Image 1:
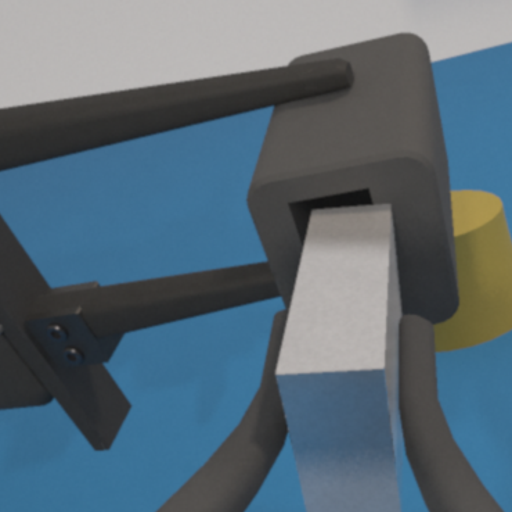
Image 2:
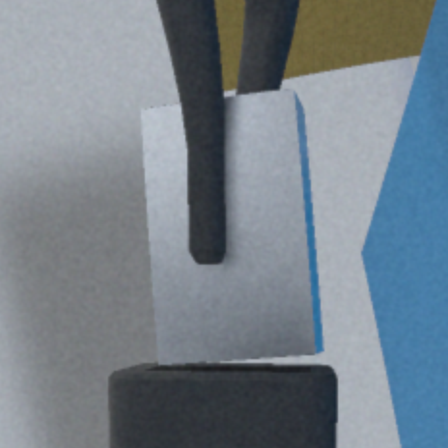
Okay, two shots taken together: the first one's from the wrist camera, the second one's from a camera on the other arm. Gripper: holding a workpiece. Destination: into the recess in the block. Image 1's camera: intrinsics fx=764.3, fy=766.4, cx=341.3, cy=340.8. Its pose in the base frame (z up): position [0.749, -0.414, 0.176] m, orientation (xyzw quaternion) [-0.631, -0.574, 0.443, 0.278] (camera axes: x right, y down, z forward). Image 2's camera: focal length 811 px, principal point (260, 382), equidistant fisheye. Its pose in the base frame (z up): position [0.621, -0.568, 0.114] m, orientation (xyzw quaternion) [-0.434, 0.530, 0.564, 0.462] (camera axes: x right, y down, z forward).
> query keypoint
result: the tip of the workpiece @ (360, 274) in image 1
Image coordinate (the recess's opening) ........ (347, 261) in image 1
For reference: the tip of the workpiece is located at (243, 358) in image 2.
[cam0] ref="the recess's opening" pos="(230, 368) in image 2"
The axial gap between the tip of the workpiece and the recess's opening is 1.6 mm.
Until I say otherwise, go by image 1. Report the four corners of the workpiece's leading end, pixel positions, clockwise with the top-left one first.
(312, 209), (391, 203), (403, 332), (332, 337)

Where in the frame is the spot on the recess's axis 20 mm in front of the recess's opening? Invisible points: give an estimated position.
(339, 335)

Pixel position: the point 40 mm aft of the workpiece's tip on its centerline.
(344, 429)

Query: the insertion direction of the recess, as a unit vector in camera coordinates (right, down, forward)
[0.07, -0.66, 0.75]

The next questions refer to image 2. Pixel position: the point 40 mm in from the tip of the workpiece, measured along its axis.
(226, 129)

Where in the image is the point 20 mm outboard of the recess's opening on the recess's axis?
(231, 250)

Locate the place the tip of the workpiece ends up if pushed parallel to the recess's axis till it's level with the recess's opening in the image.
(243, 368)

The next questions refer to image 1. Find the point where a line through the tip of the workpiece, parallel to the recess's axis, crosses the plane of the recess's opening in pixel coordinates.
(360, 269)

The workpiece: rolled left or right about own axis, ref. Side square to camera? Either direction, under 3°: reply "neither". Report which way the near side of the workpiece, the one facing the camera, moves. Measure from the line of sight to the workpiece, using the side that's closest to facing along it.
left

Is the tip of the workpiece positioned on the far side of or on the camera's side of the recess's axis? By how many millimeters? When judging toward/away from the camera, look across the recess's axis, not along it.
far side, 1.4 mm

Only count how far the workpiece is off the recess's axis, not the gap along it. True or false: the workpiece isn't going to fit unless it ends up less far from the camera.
True

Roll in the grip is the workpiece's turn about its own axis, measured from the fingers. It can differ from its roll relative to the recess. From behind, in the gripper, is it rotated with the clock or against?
against

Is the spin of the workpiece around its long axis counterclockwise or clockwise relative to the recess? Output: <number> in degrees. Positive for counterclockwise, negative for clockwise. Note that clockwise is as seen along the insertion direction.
-6

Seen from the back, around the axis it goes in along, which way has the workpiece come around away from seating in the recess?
Clockwise

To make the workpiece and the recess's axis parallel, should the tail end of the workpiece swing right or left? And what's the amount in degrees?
right, 1°

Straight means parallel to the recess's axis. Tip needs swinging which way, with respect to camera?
Toward the camera.

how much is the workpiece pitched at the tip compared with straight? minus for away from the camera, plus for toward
-5°

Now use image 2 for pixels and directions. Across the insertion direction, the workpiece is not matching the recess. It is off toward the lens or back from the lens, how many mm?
Back from the lens, 1.7 mm.
